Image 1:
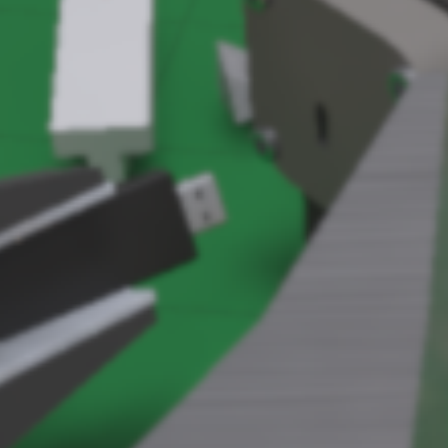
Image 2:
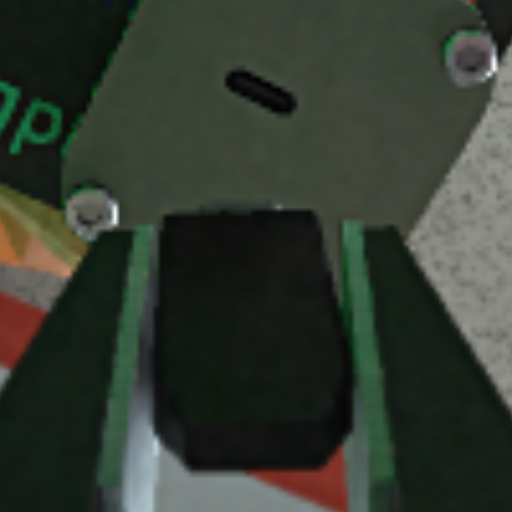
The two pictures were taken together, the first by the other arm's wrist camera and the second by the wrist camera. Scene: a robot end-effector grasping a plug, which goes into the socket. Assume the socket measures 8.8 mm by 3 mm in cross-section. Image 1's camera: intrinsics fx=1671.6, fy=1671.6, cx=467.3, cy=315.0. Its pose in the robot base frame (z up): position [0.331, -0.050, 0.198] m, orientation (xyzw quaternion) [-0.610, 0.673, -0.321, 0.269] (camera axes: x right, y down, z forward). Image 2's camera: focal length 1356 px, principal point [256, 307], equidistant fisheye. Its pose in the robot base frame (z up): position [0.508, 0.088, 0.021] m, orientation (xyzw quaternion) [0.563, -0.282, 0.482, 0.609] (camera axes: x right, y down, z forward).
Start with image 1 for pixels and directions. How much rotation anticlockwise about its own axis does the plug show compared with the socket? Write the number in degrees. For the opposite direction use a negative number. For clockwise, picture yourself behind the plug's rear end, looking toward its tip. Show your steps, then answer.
Across its tip, its midline runs from [209, 172] to [225, 222]
Matched to the socket, that would run from [215, 176] to [218, 219]
So it's rolled about 28° anticlockwise
Final answer: 28
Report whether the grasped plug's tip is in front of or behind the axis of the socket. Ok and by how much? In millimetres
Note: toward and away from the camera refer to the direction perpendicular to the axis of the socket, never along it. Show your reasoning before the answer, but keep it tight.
Image 1: tip at [217, 197], socket at [322, 126]
Image 2: tip at [238, 212], socket at [261, 92]
Let g be the gap along the axis, d the offset away from image 1's camera, and s the offset downward in image 1
s ≈ 3.4 mm
In image 1 it looks 19.4 mm out along the axis: 0.87 g + 0.5 d = 19.4
In image 2 it looks 11.8 mm out along the axis: 0.3 g - 0.93 d + 0.2 s = 11.8
Solving: g = 24.6 mm, d = -4.0 mm
Final answer: In front, 4.0 mm
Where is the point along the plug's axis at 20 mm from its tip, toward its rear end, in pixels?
[102, 244]
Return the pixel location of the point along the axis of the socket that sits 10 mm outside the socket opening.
[273, 148]
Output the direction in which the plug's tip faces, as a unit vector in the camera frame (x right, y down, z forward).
[0.77, -0.38, 0.51]
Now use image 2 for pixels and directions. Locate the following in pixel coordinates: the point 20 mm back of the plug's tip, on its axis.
[244, 295]
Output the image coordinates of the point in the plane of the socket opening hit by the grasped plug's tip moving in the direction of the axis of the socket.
[240, 130]
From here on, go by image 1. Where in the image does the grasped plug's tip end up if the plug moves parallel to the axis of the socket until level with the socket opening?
[342, 139]
